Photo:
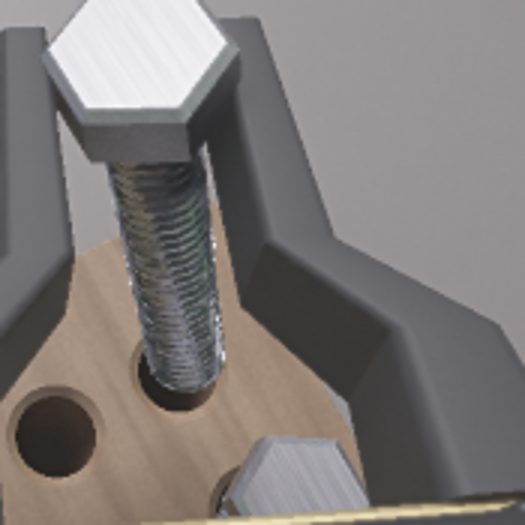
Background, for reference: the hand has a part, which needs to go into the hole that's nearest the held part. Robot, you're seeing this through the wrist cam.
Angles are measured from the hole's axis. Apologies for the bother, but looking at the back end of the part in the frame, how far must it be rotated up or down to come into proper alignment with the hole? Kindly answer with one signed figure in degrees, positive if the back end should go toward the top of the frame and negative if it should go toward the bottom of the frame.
-16°

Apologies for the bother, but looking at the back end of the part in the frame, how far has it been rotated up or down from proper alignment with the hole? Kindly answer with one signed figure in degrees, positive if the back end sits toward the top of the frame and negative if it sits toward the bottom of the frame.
+16°

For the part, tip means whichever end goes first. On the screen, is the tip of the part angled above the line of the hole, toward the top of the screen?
No

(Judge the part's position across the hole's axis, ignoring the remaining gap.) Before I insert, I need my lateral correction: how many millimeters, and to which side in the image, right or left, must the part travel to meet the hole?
3 mm, right

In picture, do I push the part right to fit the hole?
Yes

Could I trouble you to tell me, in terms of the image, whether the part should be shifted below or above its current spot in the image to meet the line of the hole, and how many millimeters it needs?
Above, 2 mm

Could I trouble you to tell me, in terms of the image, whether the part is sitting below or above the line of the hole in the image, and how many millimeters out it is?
Below, 2 mm

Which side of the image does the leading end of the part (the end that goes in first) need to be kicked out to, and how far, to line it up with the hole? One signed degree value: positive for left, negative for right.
14°
